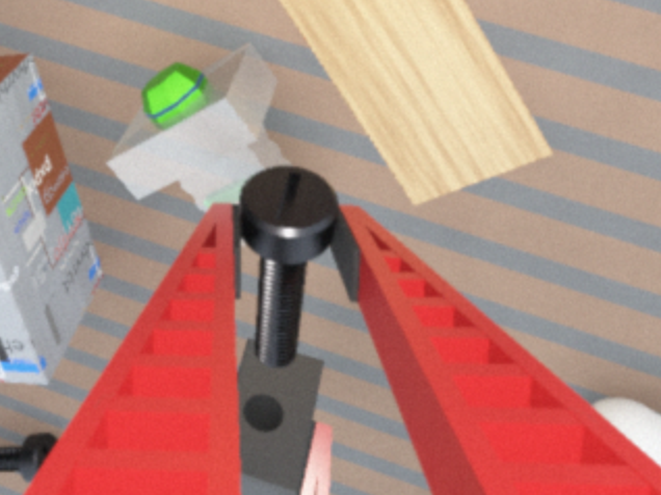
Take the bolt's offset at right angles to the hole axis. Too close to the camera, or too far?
Too close.

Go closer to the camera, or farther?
Farther.

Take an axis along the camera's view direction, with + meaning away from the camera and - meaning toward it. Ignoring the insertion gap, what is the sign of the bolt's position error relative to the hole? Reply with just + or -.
-

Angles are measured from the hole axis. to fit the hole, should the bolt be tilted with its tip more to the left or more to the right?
left

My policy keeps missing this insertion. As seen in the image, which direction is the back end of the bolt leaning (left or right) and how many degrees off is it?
Left, 4 degrees
